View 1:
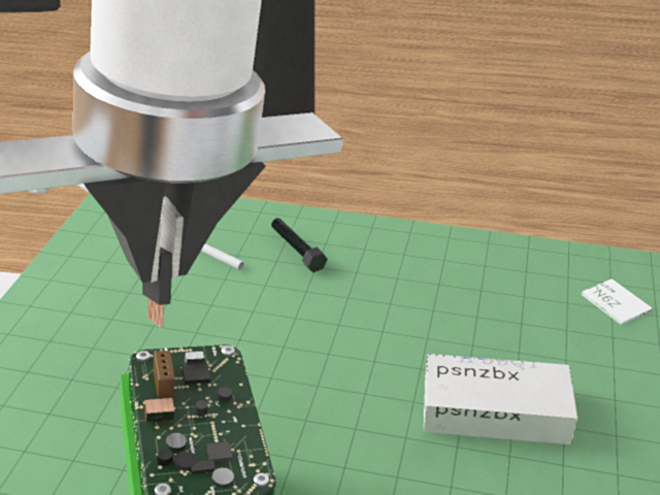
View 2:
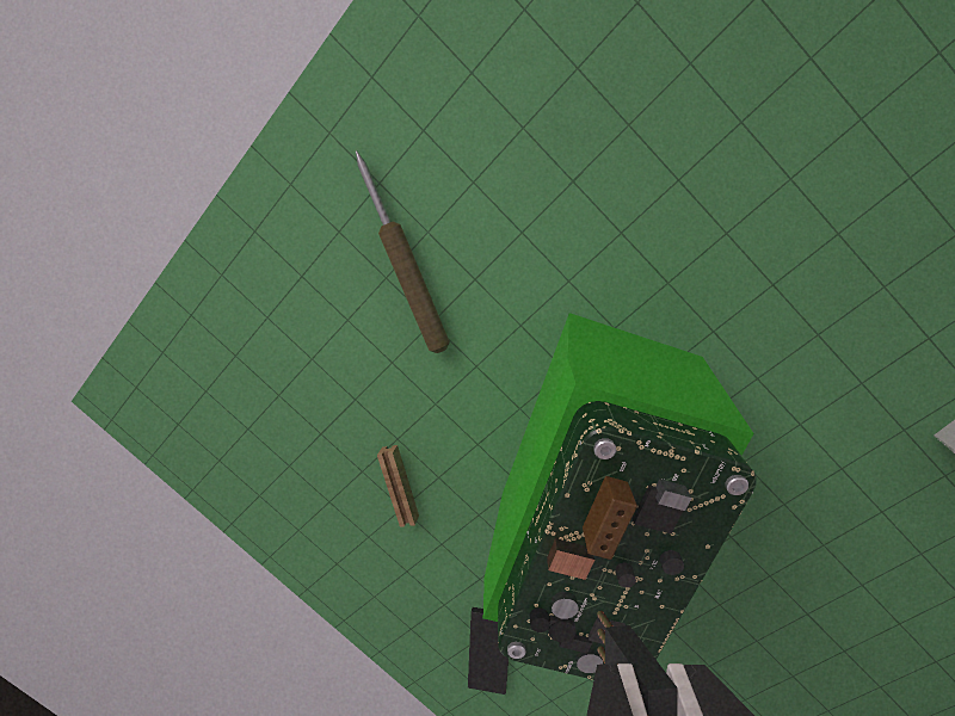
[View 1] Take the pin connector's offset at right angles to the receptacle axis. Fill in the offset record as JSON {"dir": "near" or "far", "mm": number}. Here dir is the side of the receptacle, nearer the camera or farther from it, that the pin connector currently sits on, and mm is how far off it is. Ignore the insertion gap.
{"dir": "near", "mm": 8}
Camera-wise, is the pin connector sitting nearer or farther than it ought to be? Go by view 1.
nearer
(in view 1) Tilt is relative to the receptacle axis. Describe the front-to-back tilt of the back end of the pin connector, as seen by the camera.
Leaning away from the camera
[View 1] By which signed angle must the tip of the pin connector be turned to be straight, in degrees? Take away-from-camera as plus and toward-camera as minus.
+22°
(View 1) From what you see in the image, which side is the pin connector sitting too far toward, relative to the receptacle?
The left
